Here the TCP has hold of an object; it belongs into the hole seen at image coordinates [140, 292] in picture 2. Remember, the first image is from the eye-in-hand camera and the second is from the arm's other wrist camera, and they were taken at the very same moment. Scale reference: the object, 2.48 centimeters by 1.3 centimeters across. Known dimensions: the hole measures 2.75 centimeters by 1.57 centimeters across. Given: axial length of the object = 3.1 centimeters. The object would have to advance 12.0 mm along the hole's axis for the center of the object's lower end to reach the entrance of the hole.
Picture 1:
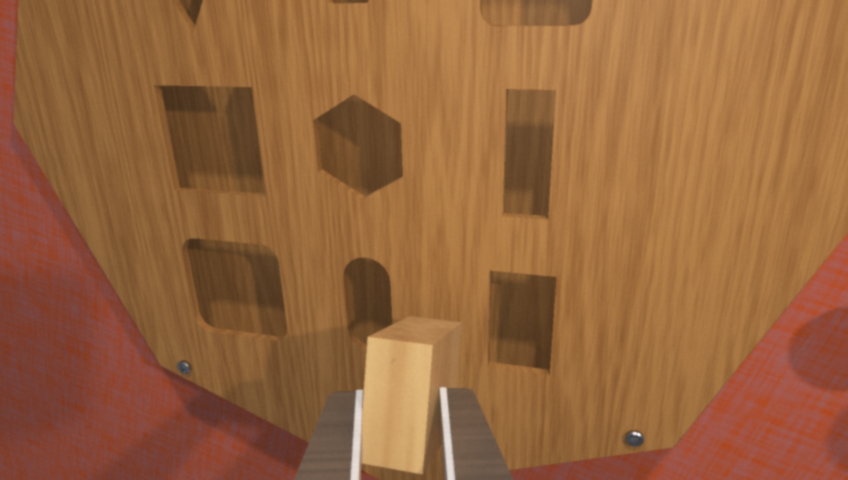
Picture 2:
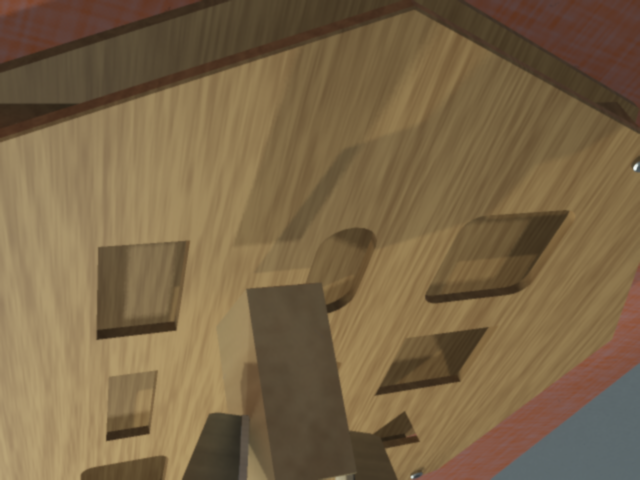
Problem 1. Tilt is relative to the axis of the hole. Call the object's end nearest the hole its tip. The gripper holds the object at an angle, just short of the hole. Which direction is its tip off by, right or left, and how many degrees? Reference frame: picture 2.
Right, 6.2 degrees
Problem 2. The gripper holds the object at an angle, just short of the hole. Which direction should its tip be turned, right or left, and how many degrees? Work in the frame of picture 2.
Left, 6.2 degrees
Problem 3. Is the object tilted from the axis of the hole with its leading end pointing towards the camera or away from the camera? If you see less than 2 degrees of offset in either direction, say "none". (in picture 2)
Towards
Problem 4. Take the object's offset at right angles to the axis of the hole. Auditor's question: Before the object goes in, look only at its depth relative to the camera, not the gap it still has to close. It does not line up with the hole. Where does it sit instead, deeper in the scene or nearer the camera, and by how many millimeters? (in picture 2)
Nearer the camera, 3.2 mm
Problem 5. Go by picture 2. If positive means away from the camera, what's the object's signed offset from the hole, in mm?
-3.2 mm
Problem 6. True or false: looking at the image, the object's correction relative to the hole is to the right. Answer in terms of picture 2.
False
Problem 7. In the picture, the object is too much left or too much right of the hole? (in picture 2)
Too much right
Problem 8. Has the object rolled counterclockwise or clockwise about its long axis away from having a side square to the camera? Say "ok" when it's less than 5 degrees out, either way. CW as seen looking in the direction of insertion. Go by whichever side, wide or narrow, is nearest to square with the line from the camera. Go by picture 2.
Clockwise
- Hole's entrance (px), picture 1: (520, 324)
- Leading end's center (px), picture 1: (431, 370)
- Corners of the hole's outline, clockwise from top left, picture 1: (489, 270), (556, 276), (549, 375), (487, 366)
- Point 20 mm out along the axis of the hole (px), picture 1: (508, 370)
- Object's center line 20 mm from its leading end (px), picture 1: (409, 391)
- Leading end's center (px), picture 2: (265, 305)
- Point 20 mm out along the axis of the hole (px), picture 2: (158, 384)
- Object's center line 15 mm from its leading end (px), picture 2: (278, 389)
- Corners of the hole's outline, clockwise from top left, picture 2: (98, 246), (190, 240), (176, 330), (96, 340)
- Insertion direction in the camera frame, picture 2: [-0.29, -0.74, 0.60]
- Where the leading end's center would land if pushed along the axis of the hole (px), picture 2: (249, 254)
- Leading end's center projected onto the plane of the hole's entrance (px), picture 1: (443, 343)
